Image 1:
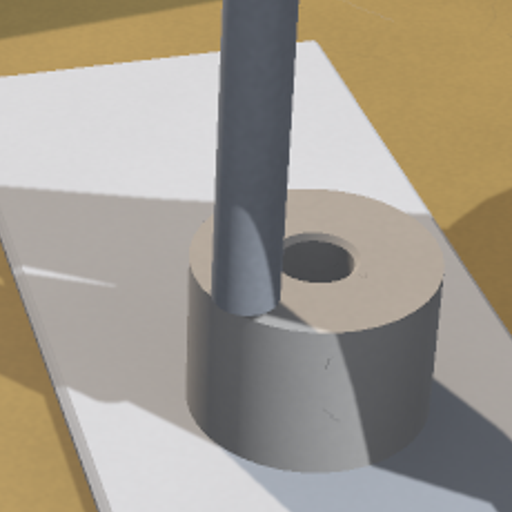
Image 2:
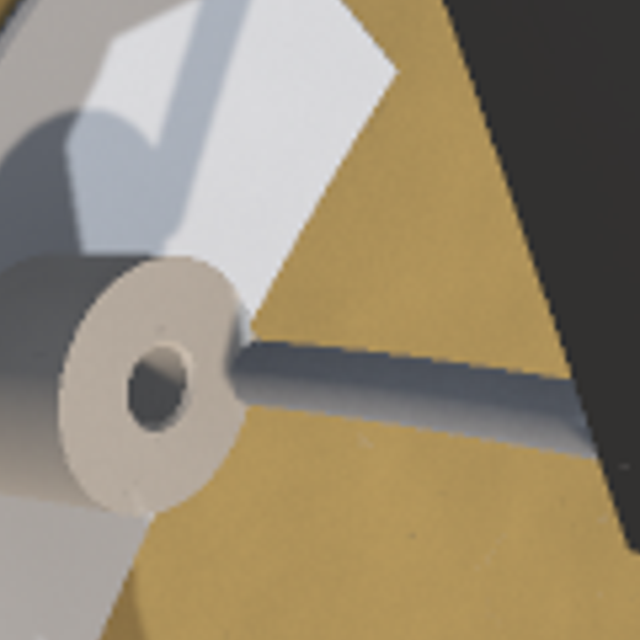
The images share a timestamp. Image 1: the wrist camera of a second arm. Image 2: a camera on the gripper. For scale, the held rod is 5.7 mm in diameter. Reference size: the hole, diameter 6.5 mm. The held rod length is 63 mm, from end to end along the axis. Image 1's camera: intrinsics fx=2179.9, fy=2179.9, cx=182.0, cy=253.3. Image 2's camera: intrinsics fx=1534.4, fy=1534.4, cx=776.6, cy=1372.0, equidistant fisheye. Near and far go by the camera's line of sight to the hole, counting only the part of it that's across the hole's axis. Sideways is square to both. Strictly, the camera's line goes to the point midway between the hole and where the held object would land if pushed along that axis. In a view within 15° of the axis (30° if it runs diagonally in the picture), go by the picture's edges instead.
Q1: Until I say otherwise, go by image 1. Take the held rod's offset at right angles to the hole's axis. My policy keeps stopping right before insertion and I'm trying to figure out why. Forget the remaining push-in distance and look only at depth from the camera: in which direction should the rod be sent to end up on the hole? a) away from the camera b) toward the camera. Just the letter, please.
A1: a

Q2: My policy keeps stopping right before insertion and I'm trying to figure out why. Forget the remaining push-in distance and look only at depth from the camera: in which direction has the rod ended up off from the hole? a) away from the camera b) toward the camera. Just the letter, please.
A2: b

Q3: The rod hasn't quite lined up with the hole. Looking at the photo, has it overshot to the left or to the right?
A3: It has overshot to the left.
